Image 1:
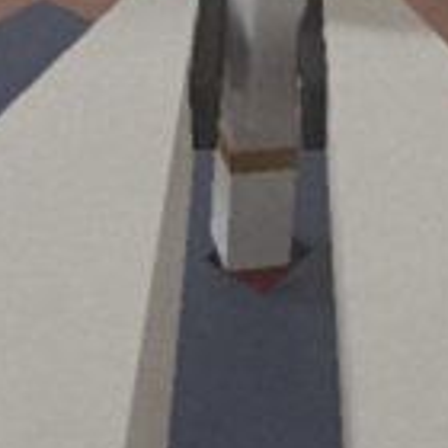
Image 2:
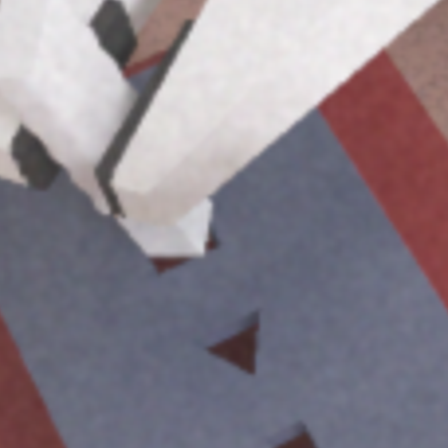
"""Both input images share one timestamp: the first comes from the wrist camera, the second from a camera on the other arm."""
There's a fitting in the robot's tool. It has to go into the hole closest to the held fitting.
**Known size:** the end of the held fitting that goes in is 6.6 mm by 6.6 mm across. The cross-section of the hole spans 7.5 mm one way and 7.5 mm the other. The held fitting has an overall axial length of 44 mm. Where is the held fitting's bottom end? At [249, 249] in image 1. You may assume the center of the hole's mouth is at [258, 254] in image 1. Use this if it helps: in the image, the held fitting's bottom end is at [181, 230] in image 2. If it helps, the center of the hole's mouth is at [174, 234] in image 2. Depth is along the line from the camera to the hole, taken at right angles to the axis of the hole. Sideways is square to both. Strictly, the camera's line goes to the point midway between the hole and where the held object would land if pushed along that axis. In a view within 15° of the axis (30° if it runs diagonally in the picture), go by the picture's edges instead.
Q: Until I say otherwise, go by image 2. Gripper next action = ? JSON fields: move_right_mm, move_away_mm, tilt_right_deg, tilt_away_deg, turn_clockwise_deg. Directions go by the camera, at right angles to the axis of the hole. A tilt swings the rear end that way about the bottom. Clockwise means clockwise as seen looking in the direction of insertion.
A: {"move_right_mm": -0.9, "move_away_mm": 0.4, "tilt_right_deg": 9, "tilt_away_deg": 3, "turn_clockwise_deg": -36}
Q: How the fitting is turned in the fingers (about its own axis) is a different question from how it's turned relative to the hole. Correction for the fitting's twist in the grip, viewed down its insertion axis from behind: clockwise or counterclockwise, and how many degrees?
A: Clockwise 16°
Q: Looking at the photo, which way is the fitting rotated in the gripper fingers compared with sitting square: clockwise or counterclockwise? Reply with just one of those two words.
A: counterclockwise
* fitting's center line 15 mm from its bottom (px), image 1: [256, 117]
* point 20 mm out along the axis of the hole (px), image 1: [253, 92]
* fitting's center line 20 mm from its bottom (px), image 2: [116, 150]
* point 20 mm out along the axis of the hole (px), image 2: [134, 134]
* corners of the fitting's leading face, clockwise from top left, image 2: [159, 204], [212, 205], [203, 257], [149, 256]
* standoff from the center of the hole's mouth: 0.9 mm
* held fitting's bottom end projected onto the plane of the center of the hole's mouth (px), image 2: [182, 235]
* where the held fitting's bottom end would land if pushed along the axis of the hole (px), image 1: [249, 256]
